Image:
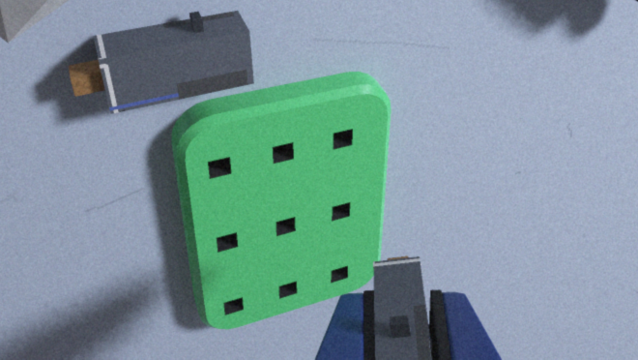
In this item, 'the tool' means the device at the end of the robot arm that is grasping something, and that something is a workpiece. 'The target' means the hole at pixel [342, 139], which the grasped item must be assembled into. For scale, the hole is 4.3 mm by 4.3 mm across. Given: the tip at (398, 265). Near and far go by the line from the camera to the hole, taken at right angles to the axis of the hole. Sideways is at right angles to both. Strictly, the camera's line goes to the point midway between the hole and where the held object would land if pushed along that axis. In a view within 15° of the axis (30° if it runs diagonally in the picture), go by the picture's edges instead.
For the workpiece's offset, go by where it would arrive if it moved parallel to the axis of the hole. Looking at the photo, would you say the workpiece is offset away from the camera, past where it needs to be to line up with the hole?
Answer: Yes

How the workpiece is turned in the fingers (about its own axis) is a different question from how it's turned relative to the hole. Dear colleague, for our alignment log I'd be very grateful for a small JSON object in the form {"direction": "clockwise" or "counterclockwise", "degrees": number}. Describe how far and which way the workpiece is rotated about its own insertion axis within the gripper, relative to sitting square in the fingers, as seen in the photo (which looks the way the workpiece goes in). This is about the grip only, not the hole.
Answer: {"direction": "counterclockwise", "degrees": 7}

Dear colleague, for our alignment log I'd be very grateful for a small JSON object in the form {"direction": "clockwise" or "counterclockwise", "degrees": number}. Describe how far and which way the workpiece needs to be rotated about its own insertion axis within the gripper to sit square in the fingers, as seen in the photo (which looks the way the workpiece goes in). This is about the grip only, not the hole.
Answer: {"direction": "clockwise", "degrees": 7}

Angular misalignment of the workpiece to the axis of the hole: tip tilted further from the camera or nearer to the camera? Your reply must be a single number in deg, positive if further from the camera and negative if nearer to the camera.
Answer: +18

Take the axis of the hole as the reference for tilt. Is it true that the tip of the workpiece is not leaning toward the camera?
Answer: Yes

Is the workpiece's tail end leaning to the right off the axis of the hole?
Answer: no

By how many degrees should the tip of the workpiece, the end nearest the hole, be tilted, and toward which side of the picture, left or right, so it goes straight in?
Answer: 17° to the left

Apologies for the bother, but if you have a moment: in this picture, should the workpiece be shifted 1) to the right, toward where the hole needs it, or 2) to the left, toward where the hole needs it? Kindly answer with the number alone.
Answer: 1

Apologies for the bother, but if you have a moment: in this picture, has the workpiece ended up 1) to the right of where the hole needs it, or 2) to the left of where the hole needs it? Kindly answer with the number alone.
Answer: 2

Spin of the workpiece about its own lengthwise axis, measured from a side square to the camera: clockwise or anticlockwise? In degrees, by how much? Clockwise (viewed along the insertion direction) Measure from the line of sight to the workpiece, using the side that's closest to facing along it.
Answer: anticlockwise, 4 degrees
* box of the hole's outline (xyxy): [332, 128, 352, 149]
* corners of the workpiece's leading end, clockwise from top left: (386, 257), (408, 255), (410, 272), (389, 274)
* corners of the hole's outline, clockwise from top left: (333, 133), (352, 128), (352, 145), (332, 149)
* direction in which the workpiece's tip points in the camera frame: [0.00, -0.43, 0.90]
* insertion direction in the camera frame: [-0.39, -0.52, 0.76]

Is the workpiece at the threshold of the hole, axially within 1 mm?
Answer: no
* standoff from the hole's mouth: 29.1 mm
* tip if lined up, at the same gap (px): (404, 237)
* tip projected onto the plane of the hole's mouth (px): (339, 164)
